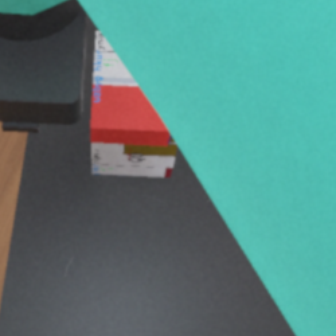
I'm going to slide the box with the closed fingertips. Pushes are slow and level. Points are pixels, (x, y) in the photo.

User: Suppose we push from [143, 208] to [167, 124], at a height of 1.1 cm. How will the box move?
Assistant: It slides, and turns counterclockwise by about 50° (seen from above).
